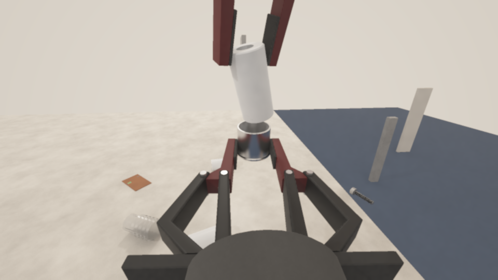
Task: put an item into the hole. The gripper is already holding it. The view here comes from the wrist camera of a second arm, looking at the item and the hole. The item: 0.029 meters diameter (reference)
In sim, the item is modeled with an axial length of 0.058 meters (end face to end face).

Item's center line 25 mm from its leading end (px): [253, 89]
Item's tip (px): [258, 114]
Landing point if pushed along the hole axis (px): [257, 126]

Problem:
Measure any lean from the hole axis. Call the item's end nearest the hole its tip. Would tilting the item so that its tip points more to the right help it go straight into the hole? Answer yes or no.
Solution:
no

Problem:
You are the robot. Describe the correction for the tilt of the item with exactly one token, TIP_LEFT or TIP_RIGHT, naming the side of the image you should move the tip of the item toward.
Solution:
TIP_LEFT

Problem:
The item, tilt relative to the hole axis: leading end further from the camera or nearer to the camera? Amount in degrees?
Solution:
9° further

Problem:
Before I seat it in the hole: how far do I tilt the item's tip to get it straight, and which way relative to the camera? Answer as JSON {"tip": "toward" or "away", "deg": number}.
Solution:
{"tip": "toward", "deg": 9}
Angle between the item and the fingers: 21°
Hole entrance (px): [253, 126]
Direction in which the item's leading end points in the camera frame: [0.20, 0.77, 0.60]
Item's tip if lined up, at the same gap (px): [254, 114]

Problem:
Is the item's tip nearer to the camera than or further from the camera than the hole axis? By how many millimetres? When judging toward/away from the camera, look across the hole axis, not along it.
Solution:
Hard to tell from this view: probably between 6 mm nearer and 5 mm further. I'd look again from closer, or from another side.

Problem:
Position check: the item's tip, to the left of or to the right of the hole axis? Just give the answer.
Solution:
Right
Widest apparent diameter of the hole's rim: 30 px
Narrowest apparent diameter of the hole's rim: 13 px
